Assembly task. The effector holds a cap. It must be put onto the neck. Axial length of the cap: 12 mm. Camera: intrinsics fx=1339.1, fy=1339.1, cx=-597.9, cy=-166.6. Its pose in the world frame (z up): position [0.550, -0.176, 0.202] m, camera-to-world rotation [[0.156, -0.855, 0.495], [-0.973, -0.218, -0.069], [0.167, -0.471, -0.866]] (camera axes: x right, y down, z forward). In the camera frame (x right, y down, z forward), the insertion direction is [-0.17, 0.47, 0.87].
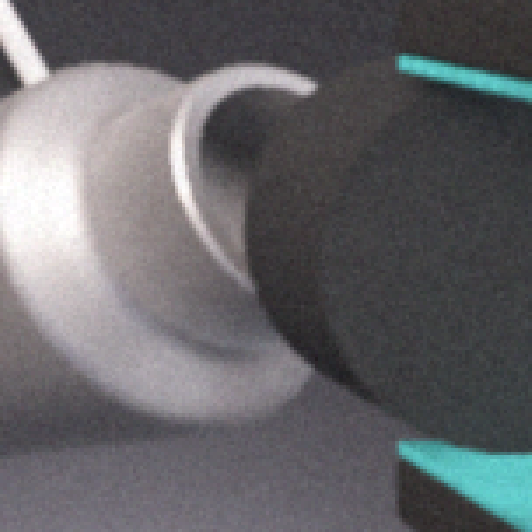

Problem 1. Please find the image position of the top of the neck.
(300, 189)
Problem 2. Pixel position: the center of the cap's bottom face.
(416, 228)
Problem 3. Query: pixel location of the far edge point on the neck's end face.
(395, 162)
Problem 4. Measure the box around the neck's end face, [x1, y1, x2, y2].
[181, 68, 418, 321]
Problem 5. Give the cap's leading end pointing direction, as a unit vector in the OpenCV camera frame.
[0.00, 0.00, 1.00]
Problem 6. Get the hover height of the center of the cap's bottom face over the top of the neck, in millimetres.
11.3 mm
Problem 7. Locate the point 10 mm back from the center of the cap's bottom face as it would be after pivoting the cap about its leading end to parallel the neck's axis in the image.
(504, 204)
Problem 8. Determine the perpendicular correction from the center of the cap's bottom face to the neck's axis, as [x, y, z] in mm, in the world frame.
[6.3, 2.2, 0.0]
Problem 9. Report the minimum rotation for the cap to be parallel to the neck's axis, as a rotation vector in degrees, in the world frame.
[4, 30, 0]
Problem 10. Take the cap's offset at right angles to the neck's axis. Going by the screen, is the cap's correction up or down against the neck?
The correction is up on the screen.
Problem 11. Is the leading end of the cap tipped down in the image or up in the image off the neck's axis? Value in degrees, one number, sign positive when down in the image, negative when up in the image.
-25.1
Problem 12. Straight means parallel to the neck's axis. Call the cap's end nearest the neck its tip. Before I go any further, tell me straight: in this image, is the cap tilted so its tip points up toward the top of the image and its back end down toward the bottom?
Yes
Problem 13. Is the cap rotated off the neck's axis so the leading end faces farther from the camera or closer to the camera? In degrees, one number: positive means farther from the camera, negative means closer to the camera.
17.0
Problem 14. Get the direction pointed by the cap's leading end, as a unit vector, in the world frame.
[0.50, -0.07, -0.87]
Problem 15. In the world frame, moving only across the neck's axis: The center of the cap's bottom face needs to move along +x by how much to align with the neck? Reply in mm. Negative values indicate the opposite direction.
6.3
